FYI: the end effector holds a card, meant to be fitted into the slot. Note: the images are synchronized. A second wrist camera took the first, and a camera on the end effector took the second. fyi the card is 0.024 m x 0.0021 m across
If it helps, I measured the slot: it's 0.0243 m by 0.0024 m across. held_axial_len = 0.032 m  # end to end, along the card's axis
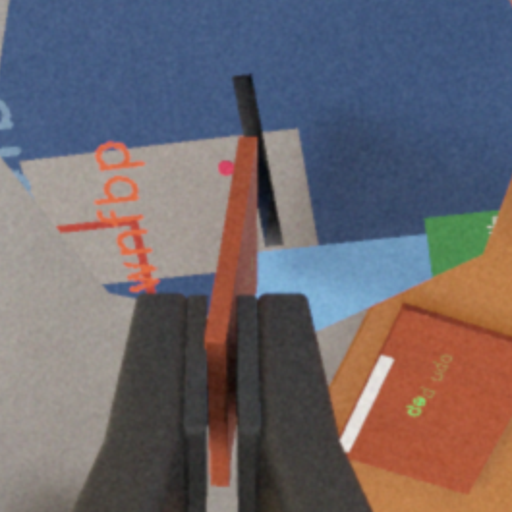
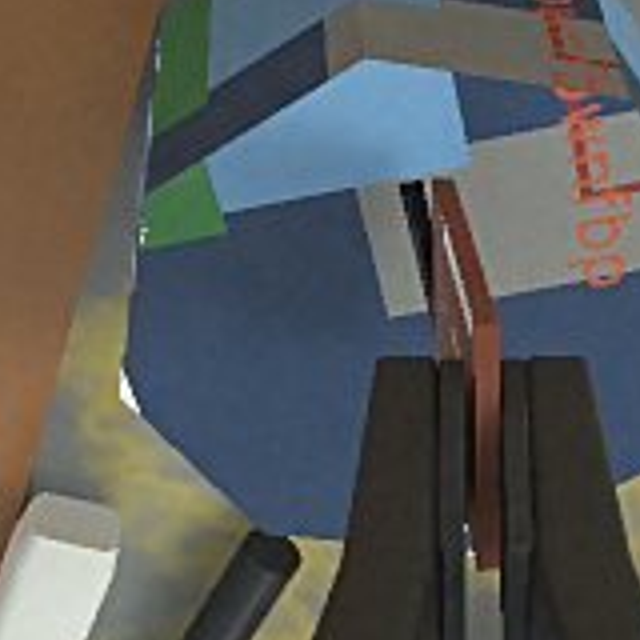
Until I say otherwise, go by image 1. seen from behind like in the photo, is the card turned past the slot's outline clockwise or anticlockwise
clockwise
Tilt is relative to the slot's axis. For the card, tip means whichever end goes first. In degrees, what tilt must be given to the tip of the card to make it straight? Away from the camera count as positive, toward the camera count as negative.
+11°
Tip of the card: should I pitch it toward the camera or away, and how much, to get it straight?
Away, 11°
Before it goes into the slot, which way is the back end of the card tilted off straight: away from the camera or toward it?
The back end is tilted 11° away from the camera.
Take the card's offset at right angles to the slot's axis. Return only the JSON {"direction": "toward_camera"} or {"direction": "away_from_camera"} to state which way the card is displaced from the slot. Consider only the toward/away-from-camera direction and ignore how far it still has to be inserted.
{"direction": "away_from_camera"}
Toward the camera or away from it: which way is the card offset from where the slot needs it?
Away
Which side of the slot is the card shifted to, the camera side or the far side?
The far side, 3.3 mm.
